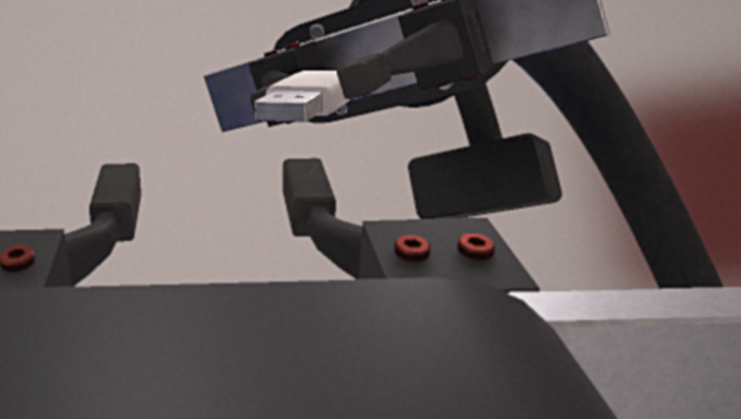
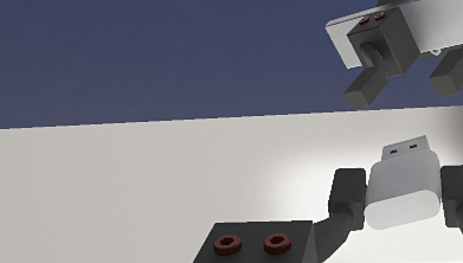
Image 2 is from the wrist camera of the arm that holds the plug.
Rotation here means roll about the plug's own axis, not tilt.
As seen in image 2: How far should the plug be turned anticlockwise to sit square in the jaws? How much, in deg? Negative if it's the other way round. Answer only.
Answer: -15.8
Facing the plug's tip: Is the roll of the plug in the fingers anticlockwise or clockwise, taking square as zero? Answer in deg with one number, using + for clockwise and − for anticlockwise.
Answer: 15.8
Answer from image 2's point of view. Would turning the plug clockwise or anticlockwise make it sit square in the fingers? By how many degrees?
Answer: clockwise, 15.8°
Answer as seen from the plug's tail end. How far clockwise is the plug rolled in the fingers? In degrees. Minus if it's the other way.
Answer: -15.8
